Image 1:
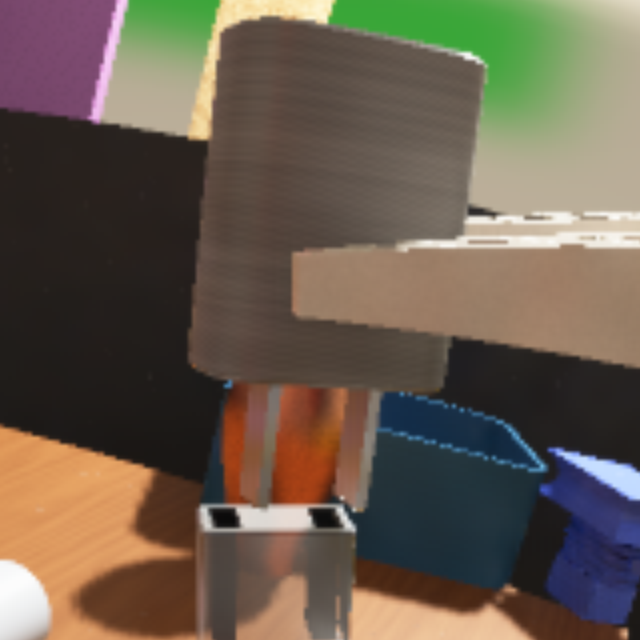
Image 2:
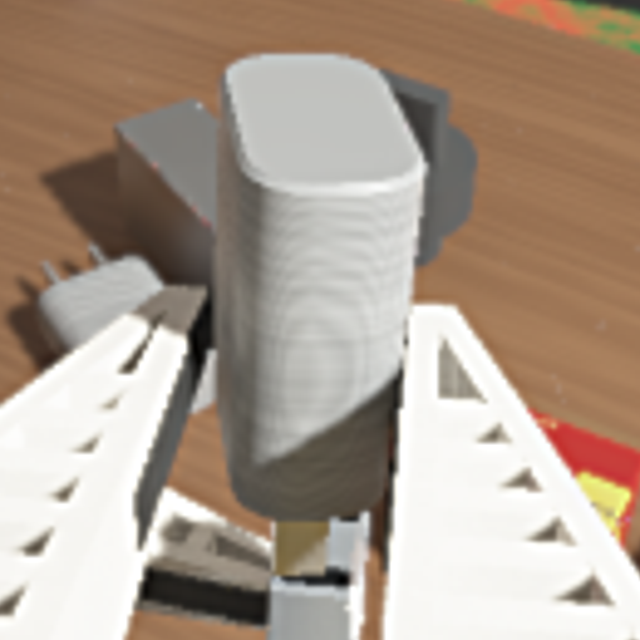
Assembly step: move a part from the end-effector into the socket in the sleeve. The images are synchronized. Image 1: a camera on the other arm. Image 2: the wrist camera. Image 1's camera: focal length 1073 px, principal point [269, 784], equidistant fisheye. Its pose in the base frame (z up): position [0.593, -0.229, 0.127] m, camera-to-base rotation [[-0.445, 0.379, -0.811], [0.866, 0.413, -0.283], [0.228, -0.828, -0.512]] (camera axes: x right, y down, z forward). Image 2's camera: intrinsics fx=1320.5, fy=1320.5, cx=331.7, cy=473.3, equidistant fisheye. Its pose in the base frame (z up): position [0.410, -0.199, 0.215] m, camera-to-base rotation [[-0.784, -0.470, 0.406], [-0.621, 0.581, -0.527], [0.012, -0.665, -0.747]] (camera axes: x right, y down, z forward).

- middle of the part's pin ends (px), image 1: [302, 503]
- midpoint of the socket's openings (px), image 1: [274, 517]
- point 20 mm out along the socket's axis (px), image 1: [279, 360]
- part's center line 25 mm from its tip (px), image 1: [325, 300]
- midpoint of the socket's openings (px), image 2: [321, 541]
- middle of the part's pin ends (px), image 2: [289, 535]
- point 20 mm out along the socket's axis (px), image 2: [329, 408]
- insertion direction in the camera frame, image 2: [-0.05, 0.80, 0.60]
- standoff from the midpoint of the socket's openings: 3 mm
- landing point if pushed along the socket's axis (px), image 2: [289, 553]
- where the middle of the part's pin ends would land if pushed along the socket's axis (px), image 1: [301, 526]

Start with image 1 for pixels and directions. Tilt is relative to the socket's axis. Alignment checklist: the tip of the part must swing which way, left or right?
right

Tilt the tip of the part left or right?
Right

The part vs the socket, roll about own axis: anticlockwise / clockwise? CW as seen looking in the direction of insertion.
anticlockwise

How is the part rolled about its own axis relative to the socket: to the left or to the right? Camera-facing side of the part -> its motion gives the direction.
right

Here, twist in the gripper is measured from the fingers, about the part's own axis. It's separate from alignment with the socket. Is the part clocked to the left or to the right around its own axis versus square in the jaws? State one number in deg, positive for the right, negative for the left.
15

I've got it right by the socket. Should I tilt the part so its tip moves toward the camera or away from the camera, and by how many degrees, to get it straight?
Tip away from the camera, 2°

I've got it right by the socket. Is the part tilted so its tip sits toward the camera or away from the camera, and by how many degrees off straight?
Tip toward the camera, 2°

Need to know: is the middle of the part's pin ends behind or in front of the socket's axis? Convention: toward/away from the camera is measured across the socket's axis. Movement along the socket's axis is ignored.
in front

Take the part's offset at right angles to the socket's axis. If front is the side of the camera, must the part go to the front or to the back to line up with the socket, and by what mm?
To the back, 3 mm.

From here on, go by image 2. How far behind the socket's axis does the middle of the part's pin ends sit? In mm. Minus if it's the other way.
-3

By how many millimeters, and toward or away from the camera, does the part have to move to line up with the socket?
3 mm away from the camera.
